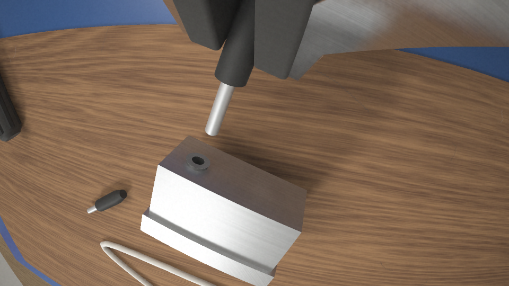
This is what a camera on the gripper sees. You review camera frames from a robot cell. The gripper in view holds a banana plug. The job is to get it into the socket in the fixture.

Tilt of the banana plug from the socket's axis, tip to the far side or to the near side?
far side
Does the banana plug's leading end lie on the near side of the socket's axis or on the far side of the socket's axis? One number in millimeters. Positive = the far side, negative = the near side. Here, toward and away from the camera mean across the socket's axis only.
-7.6
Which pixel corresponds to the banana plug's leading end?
[211, 132]
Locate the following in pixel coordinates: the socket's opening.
[198, 160]
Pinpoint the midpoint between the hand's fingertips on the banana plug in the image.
[249, 33]
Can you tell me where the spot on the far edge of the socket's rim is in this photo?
[199, 157]
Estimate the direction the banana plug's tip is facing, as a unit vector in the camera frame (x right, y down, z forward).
[-0.35, 0.75, 0.56]
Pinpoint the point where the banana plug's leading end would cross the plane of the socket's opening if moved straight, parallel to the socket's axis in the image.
[197, 174]
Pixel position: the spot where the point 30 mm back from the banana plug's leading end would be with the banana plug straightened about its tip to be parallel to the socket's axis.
[247, 32]
